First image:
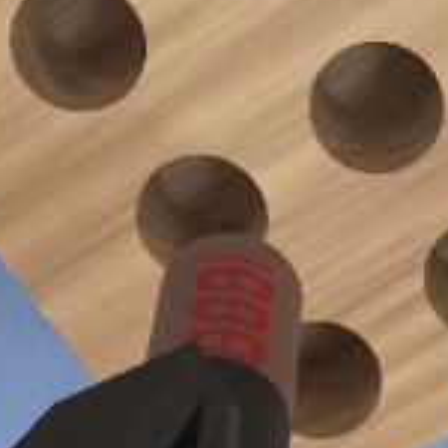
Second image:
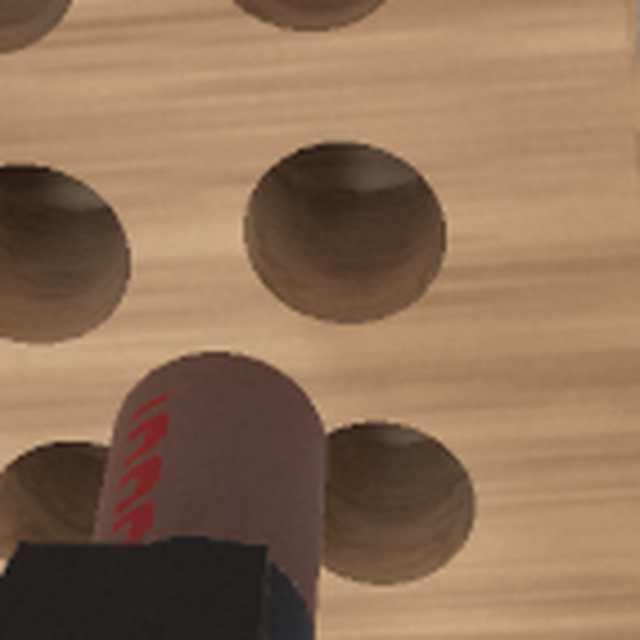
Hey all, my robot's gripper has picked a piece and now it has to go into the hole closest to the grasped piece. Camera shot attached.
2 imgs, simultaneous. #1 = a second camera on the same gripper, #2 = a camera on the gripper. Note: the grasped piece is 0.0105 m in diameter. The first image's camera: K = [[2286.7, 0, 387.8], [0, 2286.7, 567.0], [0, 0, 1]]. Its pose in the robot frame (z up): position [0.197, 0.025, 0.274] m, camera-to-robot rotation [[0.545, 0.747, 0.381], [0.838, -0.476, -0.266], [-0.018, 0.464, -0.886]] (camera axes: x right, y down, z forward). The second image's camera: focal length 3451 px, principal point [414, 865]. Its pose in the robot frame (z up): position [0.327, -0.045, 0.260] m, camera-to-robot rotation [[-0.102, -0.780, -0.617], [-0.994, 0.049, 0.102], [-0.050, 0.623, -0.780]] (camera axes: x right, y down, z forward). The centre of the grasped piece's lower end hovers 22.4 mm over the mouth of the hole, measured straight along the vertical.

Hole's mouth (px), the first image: [202, 218]
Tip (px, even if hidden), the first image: [231, 295]
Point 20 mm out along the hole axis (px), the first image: [178, 306]
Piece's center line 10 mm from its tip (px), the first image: [222, 359]
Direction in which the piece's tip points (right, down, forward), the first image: [0.01, -0.55, 0.84]
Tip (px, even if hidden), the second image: [220, 446]
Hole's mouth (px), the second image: [344, 234]
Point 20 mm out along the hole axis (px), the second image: [318, 429]
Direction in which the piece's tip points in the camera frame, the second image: [0.01, -0.55, 0.84]
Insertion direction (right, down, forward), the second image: [0.05, -0.62, 0.78]
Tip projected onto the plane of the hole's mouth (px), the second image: [259, 226]
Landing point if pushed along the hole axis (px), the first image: [253, 198]
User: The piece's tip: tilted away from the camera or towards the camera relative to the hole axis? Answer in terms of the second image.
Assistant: Away
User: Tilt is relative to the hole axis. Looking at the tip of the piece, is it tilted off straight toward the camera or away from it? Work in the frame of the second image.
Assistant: Away
